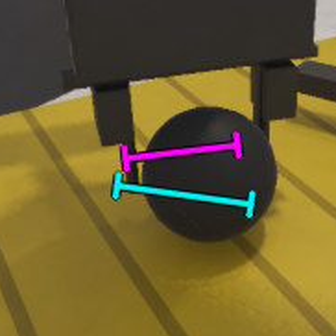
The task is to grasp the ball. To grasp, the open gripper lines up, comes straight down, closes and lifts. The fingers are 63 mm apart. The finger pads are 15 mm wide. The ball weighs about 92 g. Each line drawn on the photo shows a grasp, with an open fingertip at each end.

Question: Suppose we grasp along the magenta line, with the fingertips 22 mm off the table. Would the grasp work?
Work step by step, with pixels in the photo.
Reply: Open fingertips: (125, 158) and (237, 145)
Way in: clear.
Between the pads: nothing. They close 4 mm to the side of it.
Answer: No.
